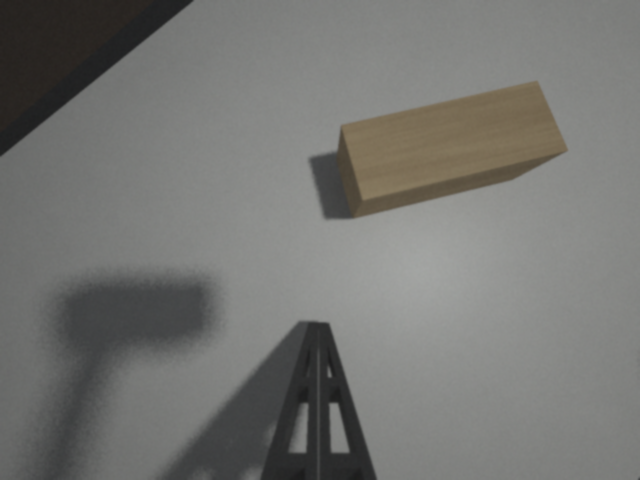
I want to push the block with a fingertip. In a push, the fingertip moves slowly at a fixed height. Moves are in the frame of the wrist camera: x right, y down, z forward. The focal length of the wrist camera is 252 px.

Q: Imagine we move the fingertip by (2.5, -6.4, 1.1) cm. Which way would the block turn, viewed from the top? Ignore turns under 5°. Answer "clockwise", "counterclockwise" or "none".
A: clockwise

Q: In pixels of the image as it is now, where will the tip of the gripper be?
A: (371, 187)

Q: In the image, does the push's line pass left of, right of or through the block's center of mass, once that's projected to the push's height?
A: Left of it

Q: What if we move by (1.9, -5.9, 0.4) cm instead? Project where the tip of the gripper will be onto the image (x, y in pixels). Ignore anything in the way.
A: (361, 196)
